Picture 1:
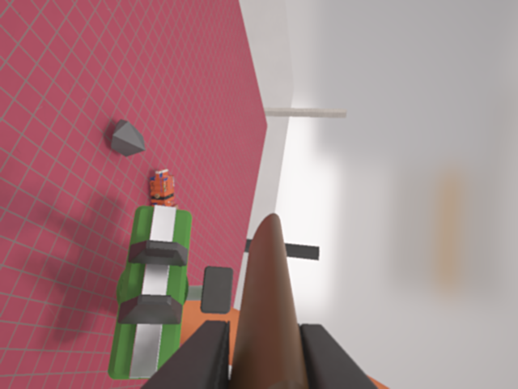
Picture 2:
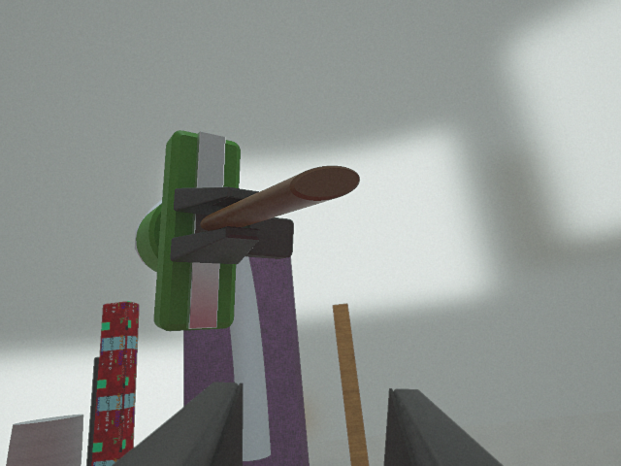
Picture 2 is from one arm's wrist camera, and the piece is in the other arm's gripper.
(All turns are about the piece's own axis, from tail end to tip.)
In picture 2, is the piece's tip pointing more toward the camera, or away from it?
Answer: toward

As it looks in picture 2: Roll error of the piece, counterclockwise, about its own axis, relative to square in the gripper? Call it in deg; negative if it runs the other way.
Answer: 16

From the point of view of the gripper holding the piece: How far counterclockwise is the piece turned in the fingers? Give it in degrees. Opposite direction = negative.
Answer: -16

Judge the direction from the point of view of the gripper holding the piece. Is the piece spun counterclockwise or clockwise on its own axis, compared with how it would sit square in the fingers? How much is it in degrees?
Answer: 16° clockwise
